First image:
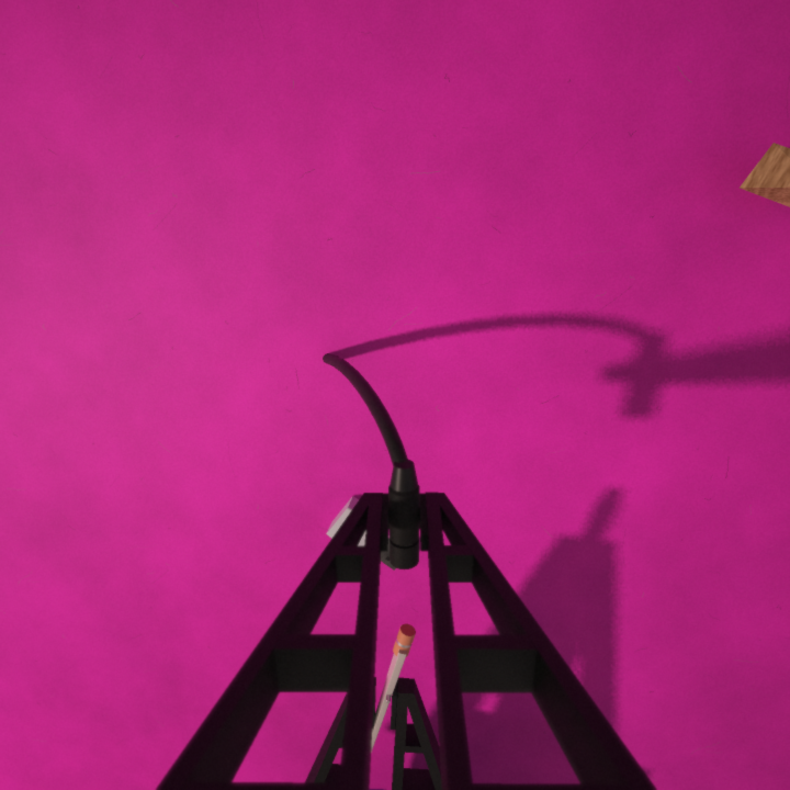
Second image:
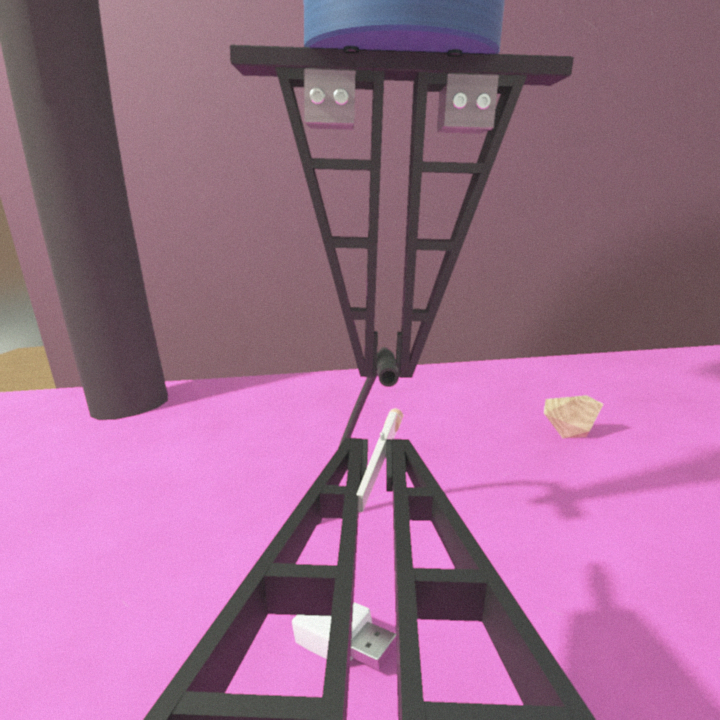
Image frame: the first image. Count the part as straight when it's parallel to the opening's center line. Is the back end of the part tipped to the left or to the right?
left

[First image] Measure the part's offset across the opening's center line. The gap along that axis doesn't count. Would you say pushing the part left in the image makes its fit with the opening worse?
No

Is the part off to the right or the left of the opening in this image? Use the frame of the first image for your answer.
The right

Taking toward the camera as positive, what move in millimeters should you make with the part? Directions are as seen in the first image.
3 mm

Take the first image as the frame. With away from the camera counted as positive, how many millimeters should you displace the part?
-3 mm
